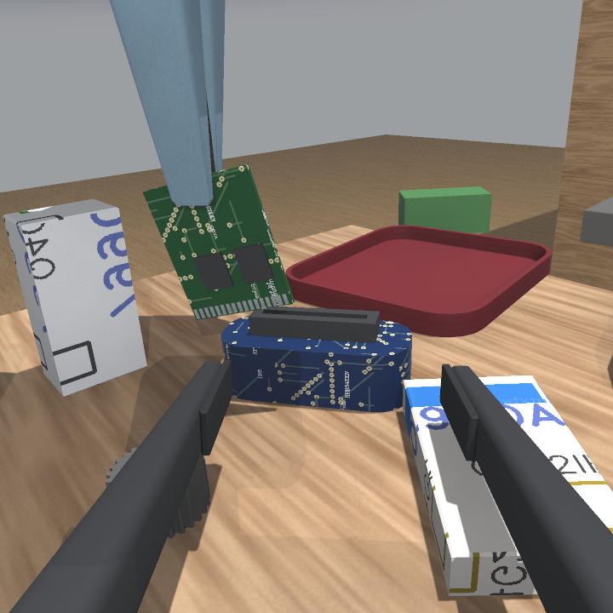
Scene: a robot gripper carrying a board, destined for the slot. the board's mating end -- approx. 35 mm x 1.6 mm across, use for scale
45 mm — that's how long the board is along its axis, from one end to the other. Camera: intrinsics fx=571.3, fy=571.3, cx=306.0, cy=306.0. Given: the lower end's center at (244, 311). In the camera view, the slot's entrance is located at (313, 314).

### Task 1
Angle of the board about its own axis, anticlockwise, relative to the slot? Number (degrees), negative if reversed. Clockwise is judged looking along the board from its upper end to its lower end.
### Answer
0

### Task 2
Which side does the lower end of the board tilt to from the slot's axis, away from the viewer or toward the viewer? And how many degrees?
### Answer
Away, 1°

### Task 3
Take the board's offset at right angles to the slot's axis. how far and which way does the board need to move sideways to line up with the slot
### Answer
23.0 mm right

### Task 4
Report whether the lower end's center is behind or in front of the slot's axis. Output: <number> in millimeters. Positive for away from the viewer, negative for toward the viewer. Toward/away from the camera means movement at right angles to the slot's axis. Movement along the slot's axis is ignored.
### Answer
-8.3

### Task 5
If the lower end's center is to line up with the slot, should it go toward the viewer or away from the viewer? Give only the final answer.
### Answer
Away
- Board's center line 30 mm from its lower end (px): (211, 225)
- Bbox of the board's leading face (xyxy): [196, 301, 294, 320]
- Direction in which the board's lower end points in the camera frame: [0.29, 0.87, 0.40]
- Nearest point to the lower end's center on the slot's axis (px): (312, 296)
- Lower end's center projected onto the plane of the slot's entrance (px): (246, 329)
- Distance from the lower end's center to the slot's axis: 24.5 mm
